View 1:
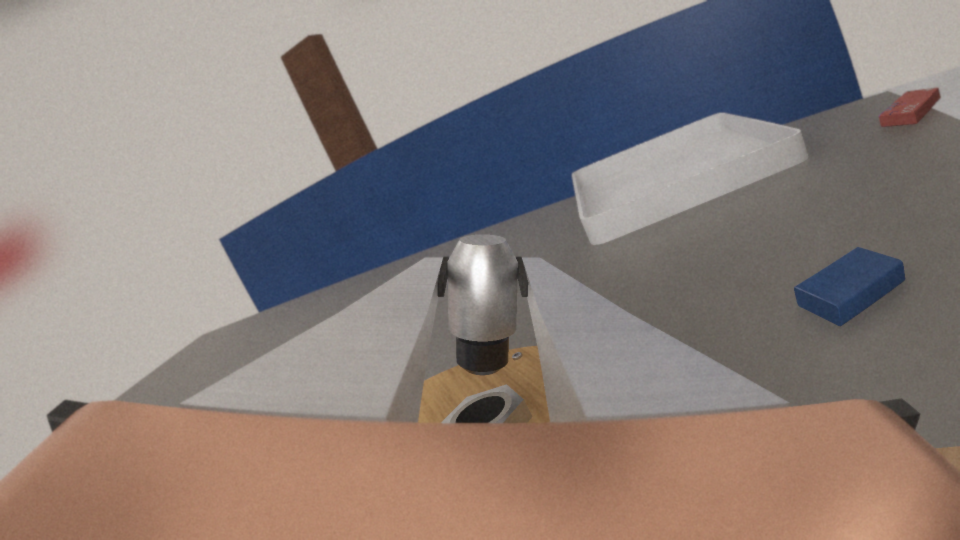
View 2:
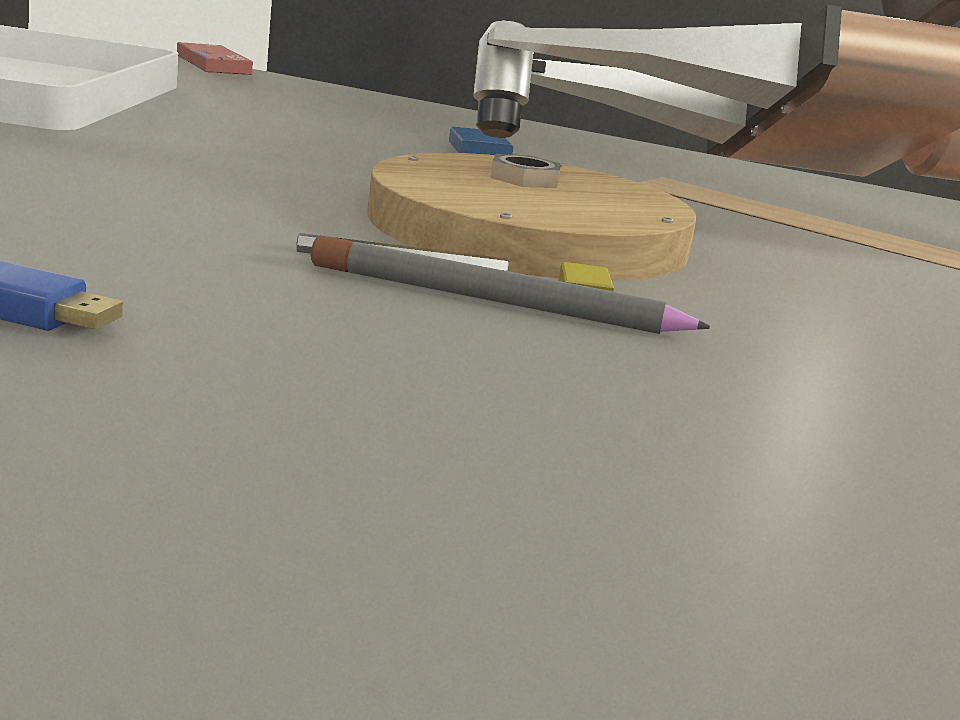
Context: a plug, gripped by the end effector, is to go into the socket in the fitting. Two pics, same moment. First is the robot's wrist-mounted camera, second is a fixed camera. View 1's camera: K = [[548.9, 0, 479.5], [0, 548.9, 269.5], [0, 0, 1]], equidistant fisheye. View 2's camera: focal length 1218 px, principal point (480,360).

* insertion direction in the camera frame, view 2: [-0.13, 0.93, 0.34]
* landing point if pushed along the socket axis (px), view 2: (494,155)

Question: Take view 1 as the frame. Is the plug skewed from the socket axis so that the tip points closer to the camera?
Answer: no

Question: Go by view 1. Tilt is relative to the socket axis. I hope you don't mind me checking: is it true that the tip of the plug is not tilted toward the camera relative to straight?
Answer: Yes
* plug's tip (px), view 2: (497,133)

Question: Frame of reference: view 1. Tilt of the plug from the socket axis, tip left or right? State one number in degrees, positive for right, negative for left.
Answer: -24

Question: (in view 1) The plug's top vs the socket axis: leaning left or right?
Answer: right
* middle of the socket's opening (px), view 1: (480,412)
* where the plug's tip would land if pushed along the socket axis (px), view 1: (493,388)
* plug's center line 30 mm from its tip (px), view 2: (505,58)
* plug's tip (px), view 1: (482,366)
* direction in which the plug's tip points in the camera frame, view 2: [-0.10, 0.99, -0.09]
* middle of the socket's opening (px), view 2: (527,161)
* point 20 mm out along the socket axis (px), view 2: (534,110)

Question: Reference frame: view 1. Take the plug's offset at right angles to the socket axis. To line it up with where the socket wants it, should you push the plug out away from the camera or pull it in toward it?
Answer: Pull in

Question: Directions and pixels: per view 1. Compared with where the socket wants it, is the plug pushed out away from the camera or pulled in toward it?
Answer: Pushed out
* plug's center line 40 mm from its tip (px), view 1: (482,247)
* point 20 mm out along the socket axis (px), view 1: (451,360)

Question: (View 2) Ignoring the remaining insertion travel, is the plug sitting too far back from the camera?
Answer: Yes.

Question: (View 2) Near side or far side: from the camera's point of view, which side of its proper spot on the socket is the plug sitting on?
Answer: Far side
